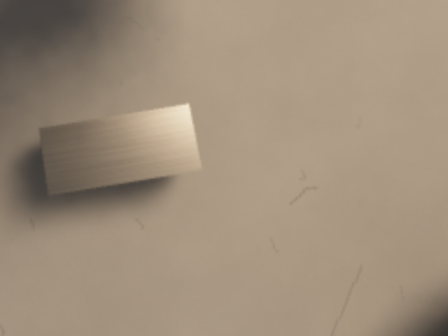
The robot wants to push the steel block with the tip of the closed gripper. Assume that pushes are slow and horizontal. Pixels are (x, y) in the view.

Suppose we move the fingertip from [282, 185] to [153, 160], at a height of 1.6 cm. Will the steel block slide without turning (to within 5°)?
Yes.
